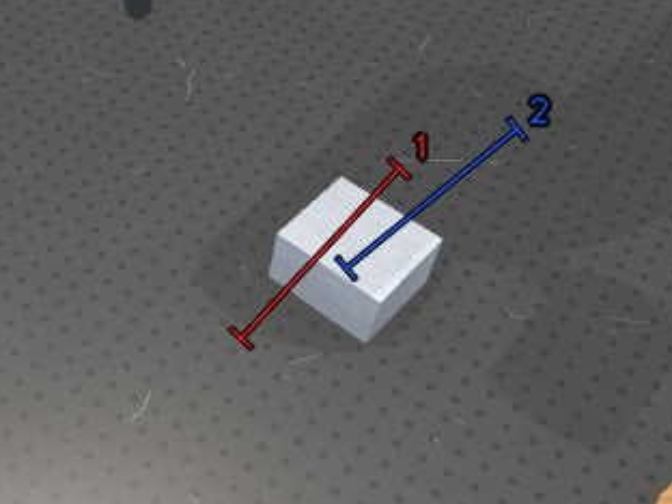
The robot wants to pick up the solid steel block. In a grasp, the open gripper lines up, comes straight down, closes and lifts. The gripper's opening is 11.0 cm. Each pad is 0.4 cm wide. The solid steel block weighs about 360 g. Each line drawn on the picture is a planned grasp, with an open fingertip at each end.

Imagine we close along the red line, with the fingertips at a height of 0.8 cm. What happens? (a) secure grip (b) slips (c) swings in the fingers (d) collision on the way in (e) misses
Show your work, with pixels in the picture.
Open fingertips: (241, 338) and (399, 168)
Way in: clear.
The fingers overlap it by 1.8 cm from their tips.
Width at the pads: 3.9 cm
Once gripped, the pads press on it head-on.
Weight: about 360 g
Center of mass: (353, 258), 1.2 cm horizontally from the middle of where it's gripped
The pads can hold that.
Answer: a
